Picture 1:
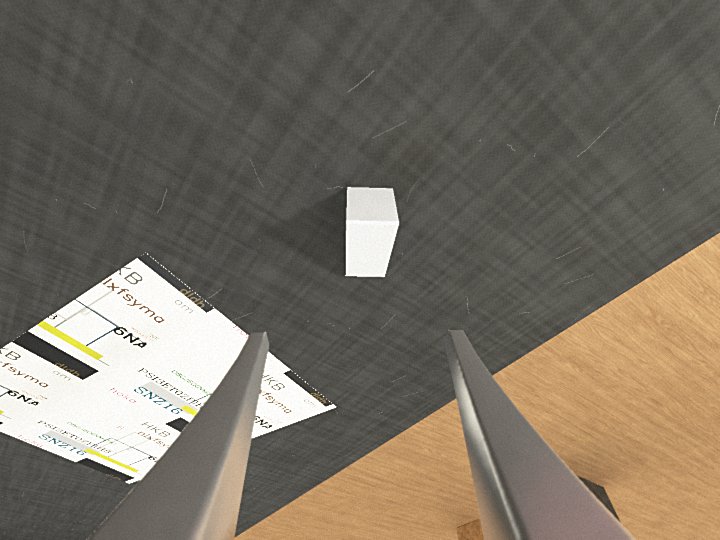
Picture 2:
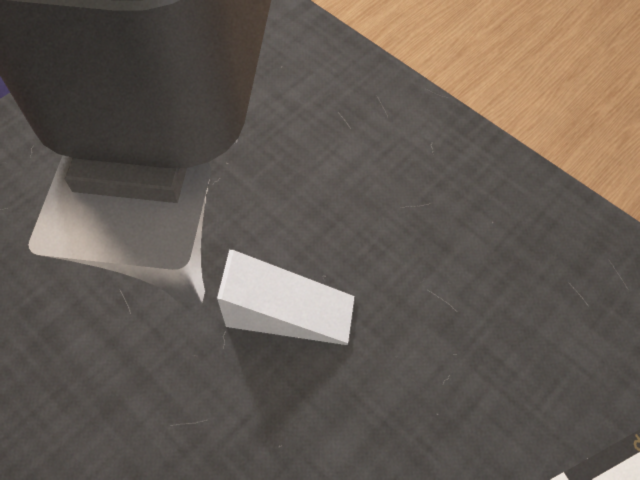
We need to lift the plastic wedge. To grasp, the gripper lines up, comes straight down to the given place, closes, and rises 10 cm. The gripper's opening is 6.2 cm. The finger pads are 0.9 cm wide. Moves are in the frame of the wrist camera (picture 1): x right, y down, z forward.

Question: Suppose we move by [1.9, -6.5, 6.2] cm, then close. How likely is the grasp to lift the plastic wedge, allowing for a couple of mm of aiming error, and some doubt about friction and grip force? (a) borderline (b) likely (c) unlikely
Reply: c

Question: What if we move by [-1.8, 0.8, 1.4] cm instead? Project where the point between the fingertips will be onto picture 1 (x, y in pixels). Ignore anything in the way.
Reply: [309, 351]

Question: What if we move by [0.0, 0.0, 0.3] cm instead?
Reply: [357, 336]

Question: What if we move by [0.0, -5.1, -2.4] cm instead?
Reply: [356, 174]

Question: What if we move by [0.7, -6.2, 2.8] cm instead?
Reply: [373, 178]
